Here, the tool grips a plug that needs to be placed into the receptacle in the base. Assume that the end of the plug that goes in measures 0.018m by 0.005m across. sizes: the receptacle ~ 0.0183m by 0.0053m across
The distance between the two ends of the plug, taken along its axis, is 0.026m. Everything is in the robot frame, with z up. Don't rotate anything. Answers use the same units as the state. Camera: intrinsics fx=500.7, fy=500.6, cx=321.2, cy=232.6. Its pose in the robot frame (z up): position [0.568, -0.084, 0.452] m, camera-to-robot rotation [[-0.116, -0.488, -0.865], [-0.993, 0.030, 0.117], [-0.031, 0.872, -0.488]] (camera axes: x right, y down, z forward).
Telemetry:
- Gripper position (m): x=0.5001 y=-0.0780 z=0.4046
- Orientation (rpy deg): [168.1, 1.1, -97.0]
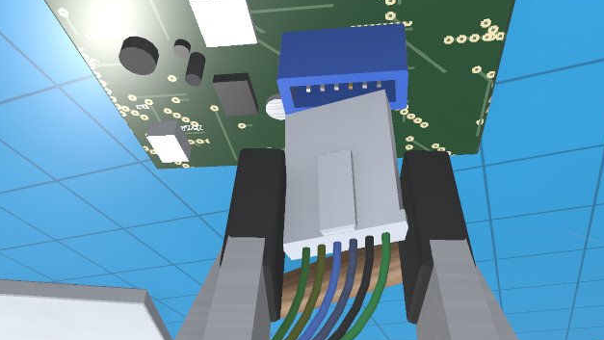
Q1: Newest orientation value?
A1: [168.1, 1.1, -97.0]
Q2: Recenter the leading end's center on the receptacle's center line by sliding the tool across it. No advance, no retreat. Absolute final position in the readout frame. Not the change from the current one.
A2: x=0.5022 y=-0.0791 z=0.4046
